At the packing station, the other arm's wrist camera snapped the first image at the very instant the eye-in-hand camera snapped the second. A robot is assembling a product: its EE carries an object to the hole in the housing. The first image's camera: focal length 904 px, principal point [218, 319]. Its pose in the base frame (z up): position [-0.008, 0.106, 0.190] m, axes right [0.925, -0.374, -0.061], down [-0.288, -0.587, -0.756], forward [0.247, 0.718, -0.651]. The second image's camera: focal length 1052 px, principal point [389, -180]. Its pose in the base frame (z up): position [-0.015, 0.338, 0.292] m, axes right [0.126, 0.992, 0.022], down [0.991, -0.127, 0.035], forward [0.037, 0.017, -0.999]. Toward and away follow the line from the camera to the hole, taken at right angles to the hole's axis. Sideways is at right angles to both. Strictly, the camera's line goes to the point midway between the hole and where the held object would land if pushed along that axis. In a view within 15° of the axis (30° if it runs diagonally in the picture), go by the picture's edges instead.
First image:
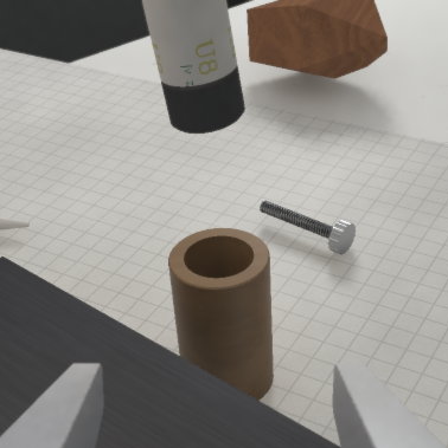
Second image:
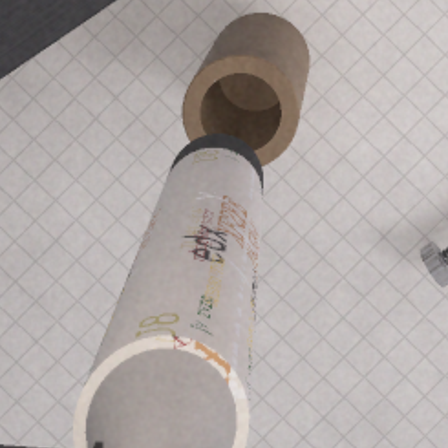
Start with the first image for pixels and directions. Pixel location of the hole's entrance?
[218, 256]
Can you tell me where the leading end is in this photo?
[208, 117]
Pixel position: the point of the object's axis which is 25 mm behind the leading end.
[188, 19]
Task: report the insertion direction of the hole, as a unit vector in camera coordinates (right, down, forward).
[0.06, 0.76, 0.65]
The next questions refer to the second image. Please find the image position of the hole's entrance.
[240, 113]
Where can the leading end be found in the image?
[216, 180]
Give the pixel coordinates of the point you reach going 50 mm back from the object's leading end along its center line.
[196, 268]
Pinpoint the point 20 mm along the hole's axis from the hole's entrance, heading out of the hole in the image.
[229, 141]
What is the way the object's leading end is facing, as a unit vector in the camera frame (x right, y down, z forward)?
[-0.10, 0.07, 0.99]
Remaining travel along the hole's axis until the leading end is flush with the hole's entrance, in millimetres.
42.9 mm
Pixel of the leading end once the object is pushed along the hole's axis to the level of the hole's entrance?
[241, 113]
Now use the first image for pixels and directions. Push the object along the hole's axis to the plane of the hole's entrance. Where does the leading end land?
[218, 255]
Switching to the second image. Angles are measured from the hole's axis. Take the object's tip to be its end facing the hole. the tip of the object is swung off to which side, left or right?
left
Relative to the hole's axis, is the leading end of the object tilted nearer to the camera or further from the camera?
Further
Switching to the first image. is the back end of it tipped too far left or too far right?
left
